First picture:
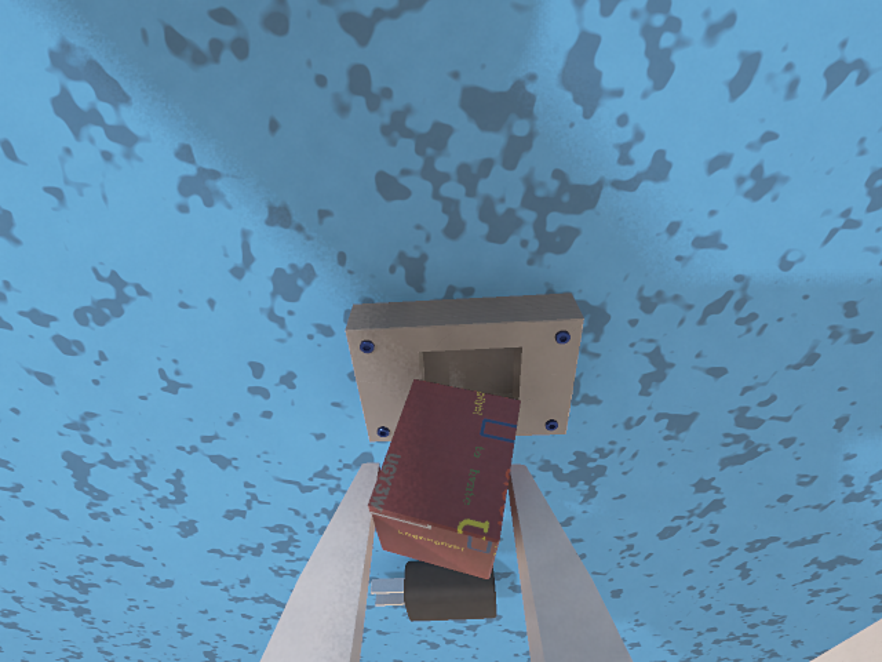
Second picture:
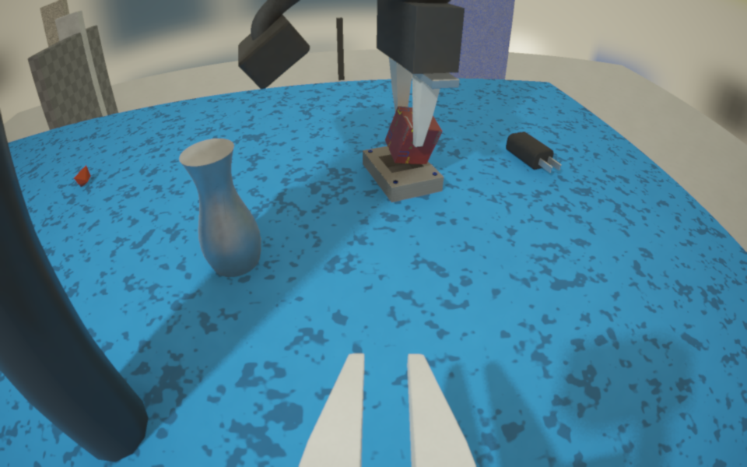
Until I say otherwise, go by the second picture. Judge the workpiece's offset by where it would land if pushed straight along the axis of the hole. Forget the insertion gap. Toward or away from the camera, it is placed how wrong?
Too much toward the camera

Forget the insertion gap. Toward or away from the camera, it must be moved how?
Away from the camera

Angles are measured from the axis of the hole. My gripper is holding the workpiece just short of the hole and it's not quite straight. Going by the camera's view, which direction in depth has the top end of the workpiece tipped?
Toward the camera

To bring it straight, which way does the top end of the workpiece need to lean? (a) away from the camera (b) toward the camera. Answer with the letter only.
a

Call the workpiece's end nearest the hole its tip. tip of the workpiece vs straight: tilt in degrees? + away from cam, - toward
+9°

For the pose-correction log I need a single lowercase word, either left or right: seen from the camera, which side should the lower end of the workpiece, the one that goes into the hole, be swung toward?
right

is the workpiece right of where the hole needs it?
yes

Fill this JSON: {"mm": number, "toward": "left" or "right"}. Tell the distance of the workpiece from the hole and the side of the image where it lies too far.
{"mm": 3.4, "toward": "right"}

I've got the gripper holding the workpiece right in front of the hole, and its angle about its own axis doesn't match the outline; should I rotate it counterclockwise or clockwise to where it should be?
Rotate it 4° counterclockwise.

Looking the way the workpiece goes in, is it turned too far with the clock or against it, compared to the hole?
With it

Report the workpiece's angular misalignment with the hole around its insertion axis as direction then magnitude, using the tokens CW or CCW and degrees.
CW 4
